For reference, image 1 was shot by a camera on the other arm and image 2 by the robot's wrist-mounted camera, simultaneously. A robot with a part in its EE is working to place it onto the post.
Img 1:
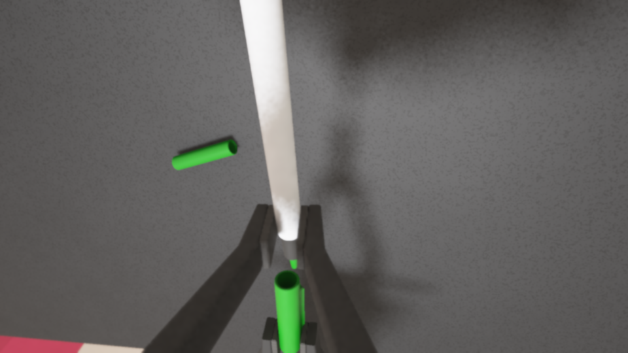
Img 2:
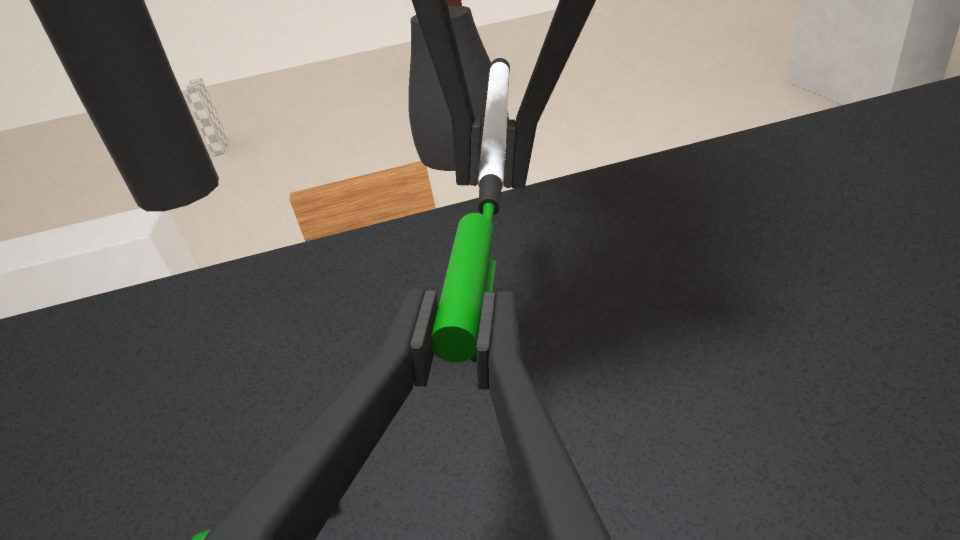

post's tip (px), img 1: (294, 266)
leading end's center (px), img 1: (287, 279)
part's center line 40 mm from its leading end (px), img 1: (289, 334)
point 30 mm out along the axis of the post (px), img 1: (299, 303)
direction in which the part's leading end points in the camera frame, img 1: [0.01, -0.78, -0.62]
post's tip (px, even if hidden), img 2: (487, 225)
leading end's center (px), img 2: (475, 228)
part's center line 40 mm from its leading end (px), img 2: (458, 319)
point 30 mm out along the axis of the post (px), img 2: (481, 297)
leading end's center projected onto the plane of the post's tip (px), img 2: (477, 216)
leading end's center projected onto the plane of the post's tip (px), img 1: (285, 272)
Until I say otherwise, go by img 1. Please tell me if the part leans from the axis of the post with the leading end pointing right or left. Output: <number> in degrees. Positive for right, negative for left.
+3
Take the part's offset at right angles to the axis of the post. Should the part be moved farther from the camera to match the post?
Yes
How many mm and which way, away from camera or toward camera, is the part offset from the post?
2.1 mm toward the camera.
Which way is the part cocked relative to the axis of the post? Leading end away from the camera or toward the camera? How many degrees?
away, 6 degrees
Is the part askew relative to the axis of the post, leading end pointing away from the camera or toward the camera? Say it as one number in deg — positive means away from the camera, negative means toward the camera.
+6
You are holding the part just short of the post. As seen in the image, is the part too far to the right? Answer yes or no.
No
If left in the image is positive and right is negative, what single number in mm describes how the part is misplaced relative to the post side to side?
+3.5 mm
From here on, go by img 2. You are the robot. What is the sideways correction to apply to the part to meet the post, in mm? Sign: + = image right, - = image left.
+3.1 mm
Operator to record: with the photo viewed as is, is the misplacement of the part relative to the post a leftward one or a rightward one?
Leftward
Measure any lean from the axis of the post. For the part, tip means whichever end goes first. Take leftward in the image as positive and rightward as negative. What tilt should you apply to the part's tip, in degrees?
2°
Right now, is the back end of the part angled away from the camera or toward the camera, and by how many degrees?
Toward the camera, 7 degrees
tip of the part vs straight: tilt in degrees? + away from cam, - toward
+7°
